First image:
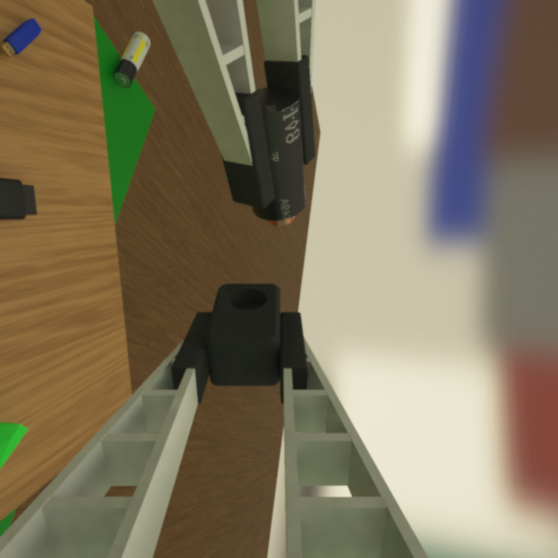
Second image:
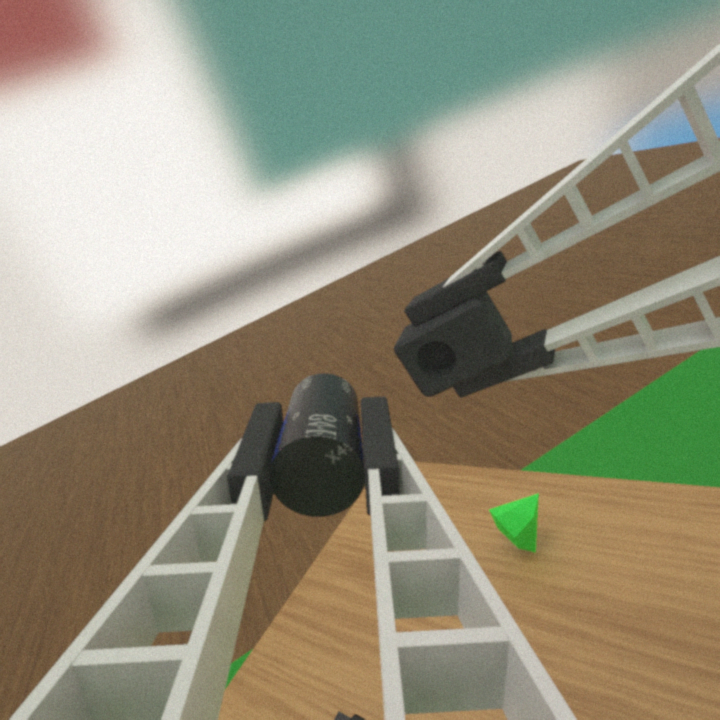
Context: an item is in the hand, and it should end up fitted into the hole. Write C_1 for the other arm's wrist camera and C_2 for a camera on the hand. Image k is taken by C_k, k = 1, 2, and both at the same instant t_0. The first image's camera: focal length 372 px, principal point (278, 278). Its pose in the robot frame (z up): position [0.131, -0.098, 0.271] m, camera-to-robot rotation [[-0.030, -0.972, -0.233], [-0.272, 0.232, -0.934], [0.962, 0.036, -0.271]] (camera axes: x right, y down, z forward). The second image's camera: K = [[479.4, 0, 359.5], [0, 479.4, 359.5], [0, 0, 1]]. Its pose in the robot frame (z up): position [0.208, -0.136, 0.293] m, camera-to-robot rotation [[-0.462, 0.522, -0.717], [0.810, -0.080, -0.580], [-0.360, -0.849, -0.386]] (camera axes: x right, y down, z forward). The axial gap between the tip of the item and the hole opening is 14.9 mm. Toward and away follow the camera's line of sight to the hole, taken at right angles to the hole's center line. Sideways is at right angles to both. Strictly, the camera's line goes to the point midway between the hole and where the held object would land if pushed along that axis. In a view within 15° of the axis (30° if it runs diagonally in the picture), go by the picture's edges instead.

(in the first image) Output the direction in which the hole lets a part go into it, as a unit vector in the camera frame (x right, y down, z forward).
[0.00, 0.86, 0.51]
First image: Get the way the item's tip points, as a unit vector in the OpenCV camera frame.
[0.13, 0.70, 0.70]
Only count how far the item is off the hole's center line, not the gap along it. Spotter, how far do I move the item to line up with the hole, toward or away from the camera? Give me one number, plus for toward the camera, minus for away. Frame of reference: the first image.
+27.3 mm
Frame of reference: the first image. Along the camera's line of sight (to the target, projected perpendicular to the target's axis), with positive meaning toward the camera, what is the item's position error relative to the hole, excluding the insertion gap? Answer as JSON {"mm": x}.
{"mm": -27.3}
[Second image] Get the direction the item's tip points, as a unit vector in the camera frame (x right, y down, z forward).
[-0.02, -0.36, 0.93]
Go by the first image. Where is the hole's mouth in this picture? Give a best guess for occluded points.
(248, 298)
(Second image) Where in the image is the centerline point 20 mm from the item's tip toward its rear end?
(322, 431)
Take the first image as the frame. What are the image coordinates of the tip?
(280, 217)
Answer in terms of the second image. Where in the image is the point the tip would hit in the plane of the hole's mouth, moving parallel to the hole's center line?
(341, 373)
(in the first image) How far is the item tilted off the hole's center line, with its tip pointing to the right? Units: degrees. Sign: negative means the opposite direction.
8
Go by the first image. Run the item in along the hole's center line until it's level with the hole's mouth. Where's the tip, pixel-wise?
(280, 256)
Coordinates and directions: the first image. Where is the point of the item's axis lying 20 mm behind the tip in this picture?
(272, 164)
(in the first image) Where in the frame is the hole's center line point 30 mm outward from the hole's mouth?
(243, 201)
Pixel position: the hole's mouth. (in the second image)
(436, 359)
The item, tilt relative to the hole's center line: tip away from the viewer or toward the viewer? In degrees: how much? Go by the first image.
away, 15 deg
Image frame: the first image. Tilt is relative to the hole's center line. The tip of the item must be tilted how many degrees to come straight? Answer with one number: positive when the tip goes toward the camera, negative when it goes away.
+15°
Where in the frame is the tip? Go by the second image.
(325, 395)
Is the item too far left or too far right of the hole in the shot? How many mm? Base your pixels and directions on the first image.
Right, 10.9 mm
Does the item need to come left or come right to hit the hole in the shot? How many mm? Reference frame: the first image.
Left, 10.9 mm
